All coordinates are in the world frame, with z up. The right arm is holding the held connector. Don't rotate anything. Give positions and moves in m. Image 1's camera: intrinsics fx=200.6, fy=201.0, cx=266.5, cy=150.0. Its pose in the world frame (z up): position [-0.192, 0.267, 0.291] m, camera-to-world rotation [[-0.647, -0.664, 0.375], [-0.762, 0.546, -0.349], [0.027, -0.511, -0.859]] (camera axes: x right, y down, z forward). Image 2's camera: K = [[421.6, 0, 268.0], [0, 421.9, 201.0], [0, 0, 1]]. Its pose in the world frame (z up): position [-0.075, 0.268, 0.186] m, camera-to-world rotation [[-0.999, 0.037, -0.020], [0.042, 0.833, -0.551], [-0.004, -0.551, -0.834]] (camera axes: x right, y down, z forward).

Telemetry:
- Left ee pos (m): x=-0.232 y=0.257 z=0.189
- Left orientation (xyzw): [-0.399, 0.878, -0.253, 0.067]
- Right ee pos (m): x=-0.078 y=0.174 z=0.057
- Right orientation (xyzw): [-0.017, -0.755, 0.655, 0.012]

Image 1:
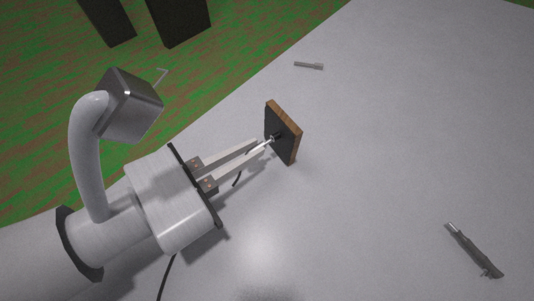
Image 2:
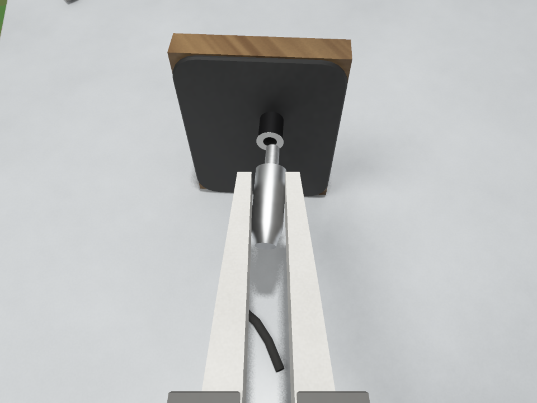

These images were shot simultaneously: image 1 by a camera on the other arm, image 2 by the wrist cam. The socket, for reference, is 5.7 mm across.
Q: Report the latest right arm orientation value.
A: [-0.017, -0.755, 0.655, 0.012]
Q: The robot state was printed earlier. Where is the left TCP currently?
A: x=-0.232 y=0.257 z=0.189
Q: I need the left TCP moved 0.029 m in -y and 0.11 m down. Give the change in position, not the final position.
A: x=0.000 y=-0.029 z=-0.110
